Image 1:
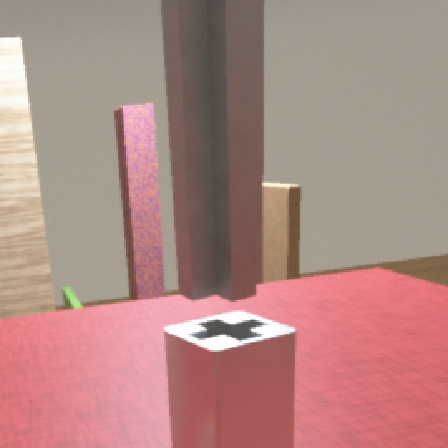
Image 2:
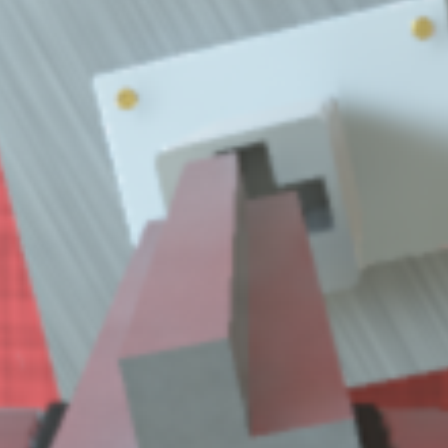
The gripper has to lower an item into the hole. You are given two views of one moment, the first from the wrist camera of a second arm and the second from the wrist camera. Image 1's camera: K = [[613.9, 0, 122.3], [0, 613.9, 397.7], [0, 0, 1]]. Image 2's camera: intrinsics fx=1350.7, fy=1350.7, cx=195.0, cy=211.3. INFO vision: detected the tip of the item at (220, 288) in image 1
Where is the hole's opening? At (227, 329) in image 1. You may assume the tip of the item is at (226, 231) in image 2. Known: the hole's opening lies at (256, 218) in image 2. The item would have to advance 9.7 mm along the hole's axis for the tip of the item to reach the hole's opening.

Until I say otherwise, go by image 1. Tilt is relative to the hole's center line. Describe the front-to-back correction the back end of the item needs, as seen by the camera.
Leaning away from the camera
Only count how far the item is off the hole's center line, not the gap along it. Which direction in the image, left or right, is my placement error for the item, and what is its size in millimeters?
Left, 1.5 mm
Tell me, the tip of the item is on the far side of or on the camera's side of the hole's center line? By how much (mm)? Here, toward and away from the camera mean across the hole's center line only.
2.8 mm to the far side
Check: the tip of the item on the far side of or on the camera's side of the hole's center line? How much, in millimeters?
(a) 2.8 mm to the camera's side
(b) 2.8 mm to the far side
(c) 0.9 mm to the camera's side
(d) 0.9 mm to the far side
b
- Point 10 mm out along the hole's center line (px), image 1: (226, 289)
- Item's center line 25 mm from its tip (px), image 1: (217, 184)
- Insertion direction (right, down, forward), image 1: [0.09, 0.92, 0.38]
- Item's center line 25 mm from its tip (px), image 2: (223, 270)
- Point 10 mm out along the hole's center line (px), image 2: (250, 229)
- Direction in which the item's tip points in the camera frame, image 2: [0.04, -0.16, 0.99]
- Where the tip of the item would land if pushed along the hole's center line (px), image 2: (233, 221)
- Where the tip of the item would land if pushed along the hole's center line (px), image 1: (221, 326)
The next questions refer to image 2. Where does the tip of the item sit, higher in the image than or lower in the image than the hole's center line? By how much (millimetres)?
0.4 mm lower
